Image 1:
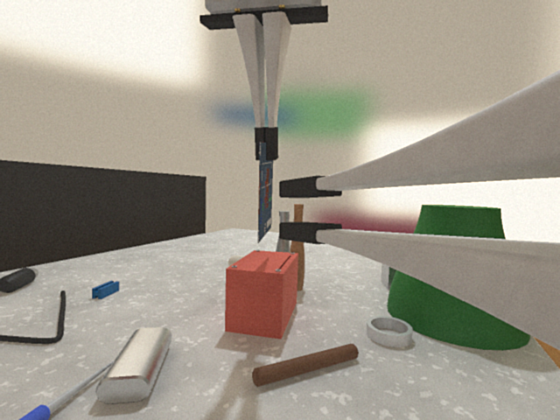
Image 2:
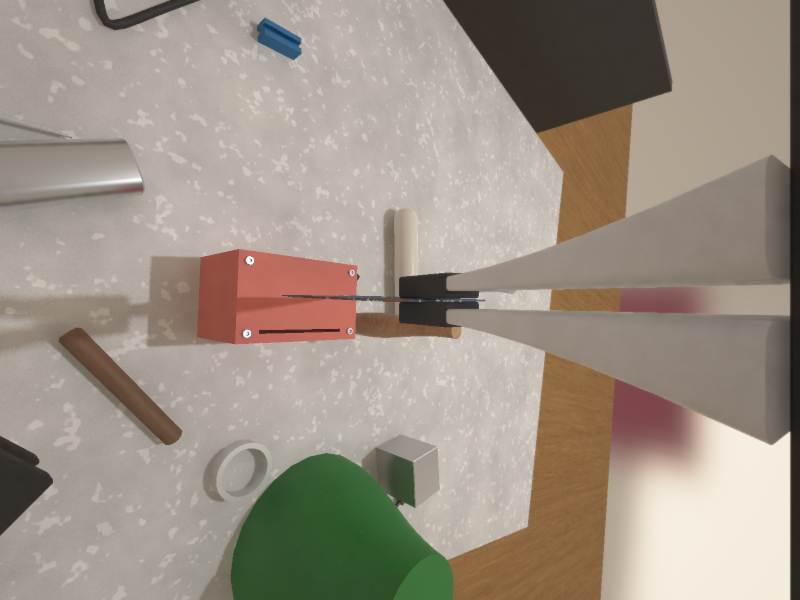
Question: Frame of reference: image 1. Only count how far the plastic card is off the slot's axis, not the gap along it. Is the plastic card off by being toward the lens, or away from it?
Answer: Away from the lens, 5 mm.

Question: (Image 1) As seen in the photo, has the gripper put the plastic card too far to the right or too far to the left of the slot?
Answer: It has put it too far to the left.

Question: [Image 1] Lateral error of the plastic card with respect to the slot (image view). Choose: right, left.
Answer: Left

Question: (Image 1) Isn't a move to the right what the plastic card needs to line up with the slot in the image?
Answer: Yes

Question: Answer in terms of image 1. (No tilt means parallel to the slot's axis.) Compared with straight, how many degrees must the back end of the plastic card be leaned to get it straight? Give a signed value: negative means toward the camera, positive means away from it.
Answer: +8°

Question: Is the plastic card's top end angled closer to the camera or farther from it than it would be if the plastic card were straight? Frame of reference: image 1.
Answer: It's angled closer to the camera.
